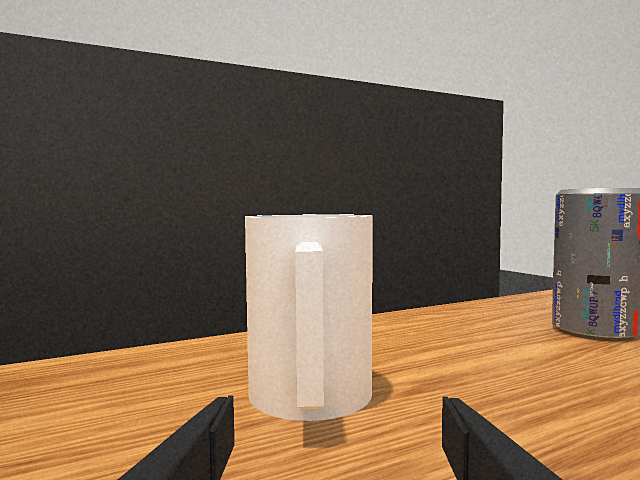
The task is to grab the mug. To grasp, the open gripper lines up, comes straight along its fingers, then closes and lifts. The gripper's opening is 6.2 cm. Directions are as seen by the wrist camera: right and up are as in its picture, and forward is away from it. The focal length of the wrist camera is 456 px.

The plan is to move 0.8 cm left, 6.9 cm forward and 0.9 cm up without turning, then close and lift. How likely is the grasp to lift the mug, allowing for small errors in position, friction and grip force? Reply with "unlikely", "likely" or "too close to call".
too close to call
